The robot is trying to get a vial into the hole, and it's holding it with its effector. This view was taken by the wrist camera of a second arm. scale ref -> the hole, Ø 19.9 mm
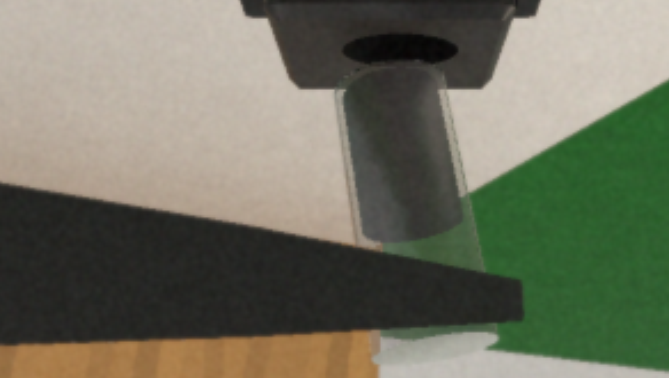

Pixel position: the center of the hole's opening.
(400, 51)

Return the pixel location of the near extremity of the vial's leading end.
(386, 60)

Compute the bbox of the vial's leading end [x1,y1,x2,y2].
[338, 58, 437, 104]

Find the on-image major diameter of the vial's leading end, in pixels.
101 px

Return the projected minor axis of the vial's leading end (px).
43 px

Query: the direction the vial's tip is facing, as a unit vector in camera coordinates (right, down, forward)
[-0.16, -0.86, 0.49]

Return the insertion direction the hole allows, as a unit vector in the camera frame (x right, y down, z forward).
[0.00, -0.94, 0.33]

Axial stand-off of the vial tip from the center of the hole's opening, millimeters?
5.4 mm

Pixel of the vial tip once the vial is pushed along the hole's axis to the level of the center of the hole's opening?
(388, 52)

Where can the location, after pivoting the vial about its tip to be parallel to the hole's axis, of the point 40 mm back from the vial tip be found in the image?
(388, 330)

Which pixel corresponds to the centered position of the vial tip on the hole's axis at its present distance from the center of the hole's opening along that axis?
(400, 81)

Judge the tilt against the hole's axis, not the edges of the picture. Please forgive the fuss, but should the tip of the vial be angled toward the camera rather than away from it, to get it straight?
Yes

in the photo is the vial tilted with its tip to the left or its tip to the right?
left

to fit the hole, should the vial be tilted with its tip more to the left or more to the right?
right

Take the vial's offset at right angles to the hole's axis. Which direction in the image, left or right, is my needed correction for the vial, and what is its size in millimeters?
Right, 2.0 mm

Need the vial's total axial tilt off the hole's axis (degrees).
14°
